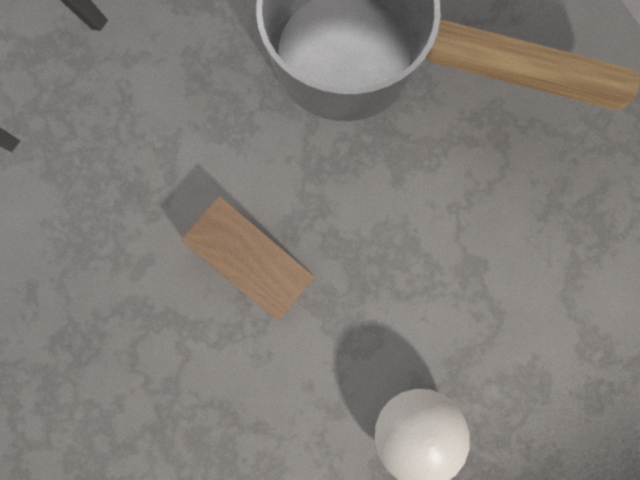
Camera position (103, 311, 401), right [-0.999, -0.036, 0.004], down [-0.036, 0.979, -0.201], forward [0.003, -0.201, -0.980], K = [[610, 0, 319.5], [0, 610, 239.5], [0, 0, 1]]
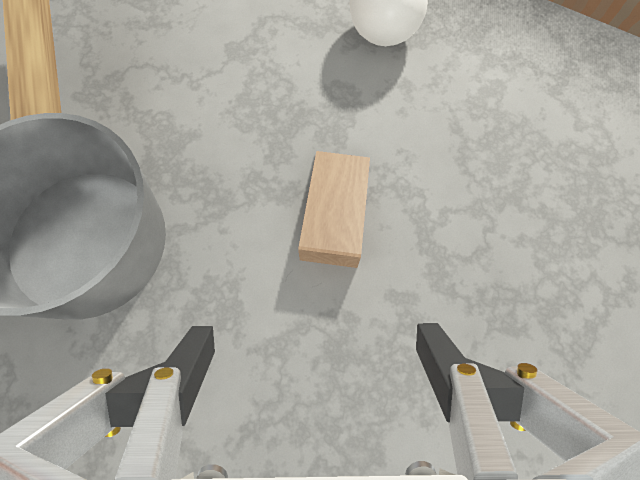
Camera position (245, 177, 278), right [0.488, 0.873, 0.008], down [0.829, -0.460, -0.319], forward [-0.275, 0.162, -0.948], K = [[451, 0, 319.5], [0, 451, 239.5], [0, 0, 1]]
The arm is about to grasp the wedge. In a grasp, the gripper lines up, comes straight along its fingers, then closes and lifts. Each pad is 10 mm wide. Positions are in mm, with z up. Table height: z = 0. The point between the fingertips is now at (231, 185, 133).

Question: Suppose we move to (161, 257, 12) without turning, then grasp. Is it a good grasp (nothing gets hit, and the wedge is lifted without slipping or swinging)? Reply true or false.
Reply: false
